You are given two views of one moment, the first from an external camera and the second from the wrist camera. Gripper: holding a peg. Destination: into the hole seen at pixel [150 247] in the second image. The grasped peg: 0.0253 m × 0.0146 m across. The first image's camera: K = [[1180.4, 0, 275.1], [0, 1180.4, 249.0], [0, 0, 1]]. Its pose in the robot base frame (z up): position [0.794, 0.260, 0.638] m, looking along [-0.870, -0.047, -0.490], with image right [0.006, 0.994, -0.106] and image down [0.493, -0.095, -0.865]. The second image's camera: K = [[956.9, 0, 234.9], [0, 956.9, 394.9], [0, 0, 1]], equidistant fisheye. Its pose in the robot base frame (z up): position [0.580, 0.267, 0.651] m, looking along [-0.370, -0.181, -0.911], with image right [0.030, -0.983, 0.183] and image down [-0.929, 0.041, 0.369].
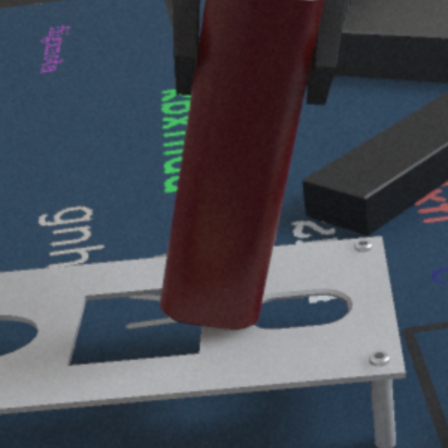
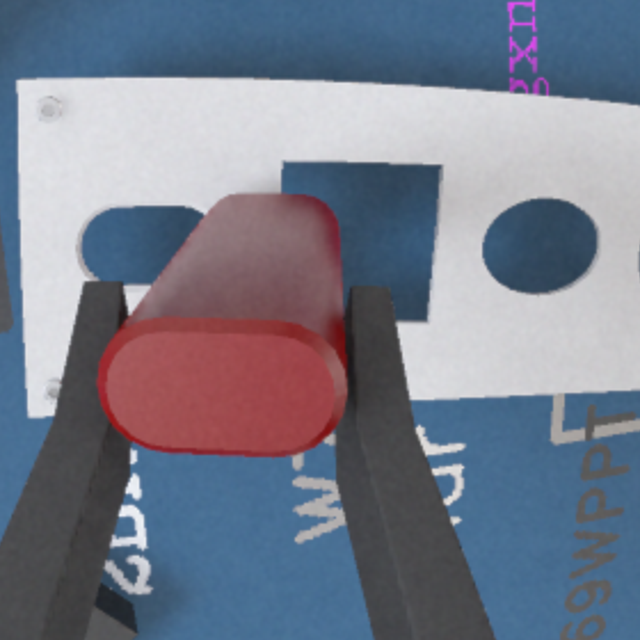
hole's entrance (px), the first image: [297, 308]
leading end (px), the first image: [209, 313]
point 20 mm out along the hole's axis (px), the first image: [290, 240]
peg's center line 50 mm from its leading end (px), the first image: [240, 135]
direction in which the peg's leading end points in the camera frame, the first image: [-0.17, 0.85, 0.50]
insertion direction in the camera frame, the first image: [0.11, 0.87, 0.49]
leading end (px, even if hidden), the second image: [271, 231]
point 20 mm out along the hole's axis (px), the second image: [162, 273]
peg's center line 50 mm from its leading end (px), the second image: [249, 297]
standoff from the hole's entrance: 3.3 mm
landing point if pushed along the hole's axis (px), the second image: [267, 227]
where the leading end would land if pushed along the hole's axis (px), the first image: [210, 324]
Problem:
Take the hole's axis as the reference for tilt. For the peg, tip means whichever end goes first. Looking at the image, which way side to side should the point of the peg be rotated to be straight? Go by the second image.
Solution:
Left
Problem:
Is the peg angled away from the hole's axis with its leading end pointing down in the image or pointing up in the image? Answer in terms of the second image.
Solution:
down
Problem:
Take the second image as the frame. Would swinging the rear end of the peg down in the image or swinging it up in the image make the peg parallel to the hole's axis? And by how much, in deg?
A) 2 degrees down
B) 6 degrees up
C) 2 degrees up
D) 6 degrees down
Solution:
A
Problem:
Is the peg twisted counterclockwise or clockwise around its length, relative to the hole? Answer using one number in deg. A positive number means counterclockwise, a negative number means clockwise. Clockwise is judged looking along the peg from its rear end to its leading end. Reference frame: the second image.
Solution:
1
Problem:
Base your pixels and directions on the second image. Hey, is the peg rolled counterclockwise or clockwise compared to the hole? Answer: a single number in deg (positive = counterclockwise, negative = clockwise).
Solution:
1
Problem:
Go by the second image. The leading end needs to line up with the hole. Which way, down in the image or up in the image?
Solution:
down
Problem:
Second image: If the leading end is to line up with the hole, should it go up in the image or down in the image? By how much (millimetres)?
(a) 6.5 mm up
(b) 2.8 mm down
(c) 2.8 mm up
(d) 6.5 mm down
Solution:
b
